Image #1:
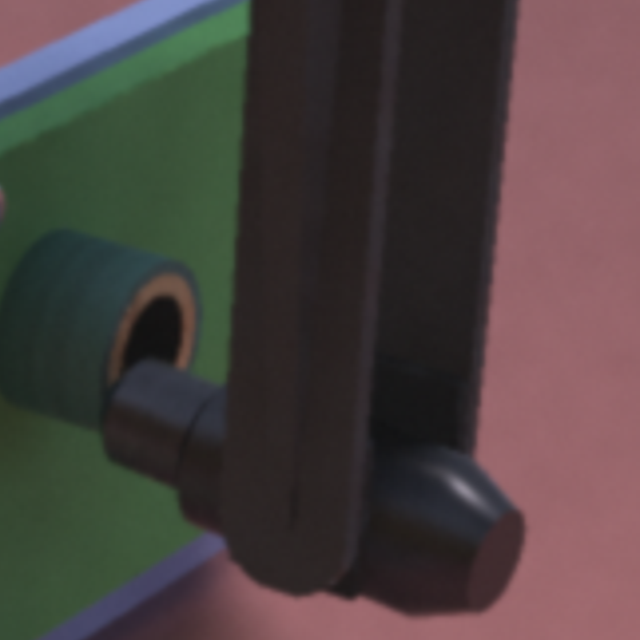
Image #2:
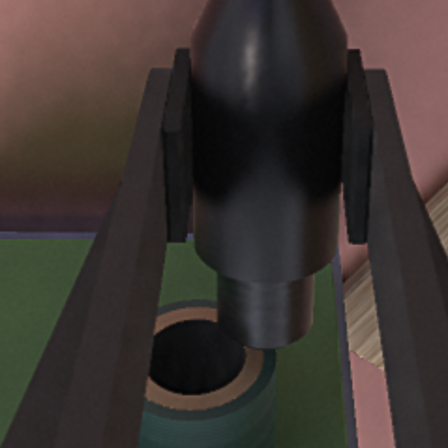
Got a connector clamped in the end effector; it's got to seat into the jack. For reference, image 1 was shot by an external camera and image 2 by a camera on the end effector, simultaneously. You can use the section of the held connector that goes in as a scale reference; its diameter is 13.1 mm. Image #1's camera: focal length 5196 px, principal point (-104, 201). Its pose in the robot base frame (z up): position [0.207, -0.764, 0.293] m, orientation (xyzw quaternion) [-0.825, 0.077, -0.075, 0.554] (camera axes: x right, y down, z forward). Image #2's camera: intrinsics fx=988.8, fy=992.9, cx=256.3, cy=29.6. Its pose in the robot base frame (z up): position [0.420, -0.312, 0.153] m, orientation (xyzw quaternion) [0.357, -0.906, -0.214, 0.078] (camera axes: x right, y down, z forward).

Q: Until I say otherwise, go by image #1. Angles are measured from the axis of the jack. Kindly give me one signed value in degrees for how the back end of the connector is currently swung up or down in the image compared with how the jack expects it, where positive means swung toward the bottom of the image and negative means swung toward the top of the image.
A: +5°
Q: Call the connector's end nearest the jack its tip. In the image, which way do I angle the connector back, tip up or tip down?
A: Tip down
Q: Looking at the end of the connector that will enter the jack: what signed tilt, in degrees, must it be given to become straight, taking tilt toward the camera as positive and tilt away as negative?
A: -2°
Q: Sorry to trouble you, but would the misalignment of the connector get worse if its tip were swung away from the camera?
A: No
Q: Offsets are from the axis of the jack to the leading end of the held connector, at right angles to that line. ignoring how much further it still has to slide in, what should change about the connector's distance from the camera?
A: make it farther
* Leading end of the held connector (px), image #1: (121, 405)
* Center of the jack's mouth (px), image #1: (151, 350)
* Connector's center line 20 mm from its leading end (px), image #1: (268, 466)
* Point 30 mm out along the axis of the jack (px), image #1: (377, 419)
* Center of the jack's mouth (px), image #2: (194, 355)
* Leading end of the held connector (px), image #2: (264, 328)
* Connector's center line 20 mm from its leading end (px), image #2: (266, 199)
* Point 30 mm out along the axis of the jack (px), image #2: (187, 168)
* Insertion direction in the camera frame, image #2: [0.00, 0.90, 0.44]
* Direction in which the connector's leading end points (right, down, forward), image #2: [-0.01, 0.93, 0.36]
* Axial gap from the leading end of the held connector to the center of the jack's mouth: 2 mm
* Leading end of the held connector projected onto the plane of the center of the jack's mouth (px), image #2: (264, 339)
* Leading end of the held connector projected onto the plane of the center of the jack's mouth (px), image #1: (106, 400)
